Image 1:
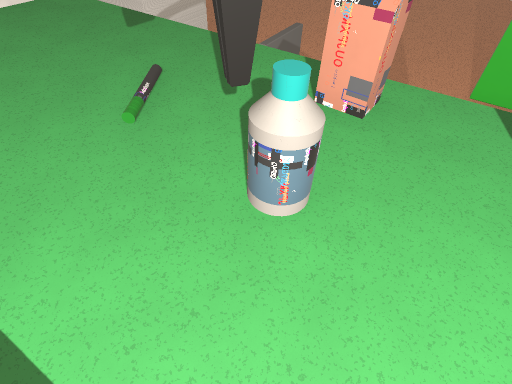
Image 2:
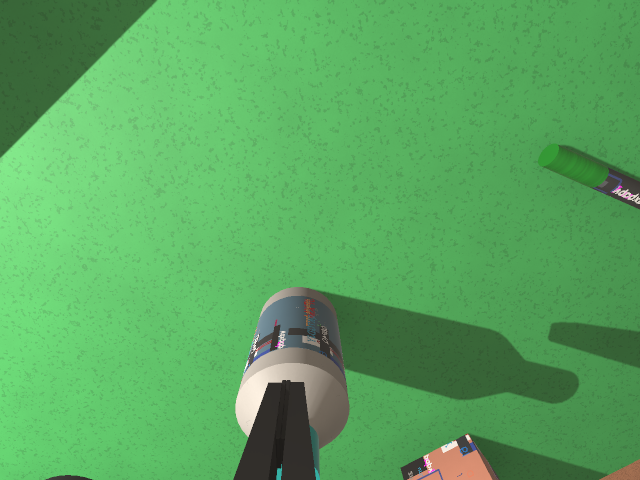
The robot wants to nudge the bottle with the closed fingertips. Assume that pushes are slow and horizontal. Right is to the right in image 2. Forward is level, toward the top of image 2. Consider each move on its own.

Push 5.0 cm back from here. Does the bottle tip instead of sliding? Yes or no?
Yes

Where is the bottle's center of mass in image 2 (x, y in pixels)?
(295, 365)

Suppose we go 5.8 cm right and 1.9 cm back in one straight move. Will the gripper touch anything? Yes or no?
No

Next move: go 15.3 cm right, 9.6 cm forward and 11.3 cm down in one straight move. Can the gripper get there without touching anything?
Yes.
